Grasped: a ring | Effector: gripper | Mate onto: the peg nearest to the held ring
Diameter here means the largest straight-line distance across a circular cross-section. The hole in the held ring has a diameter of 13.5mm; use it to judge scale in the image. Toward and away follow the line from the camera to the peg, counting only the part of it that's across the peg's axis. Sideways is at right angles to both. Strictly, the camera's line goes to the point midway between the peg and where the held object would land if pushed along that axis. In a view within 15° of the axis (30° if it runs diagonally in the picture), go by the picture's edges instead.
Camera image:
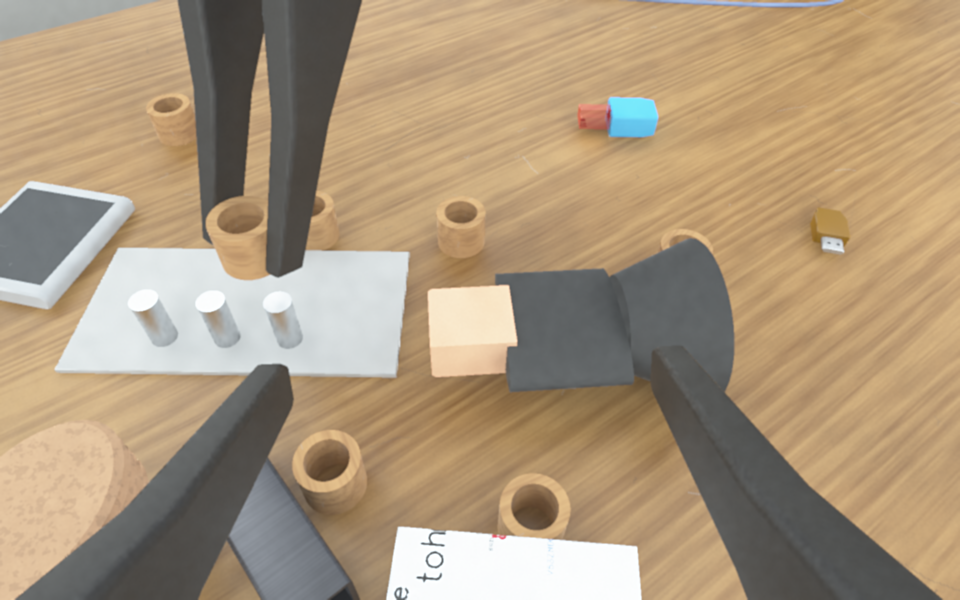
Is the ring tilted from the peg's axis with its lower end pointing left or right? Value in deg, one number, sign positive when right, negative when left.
0
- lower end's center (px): (254, 257)
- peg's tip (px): (277, 302)
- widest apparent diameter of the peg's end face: 29 px
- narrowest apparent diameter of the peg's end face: 20 px
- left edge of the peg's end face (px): (263, 306)
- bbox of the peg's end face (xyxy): [263, 291, 291, 312]
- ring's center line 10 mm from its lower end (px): (246, 234)
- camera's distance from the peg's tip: 22.7 cm
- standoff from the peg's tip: 22 mm
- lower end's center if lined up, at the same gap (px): (261, 256)
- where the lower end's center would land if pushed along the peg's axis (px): (271, 303)
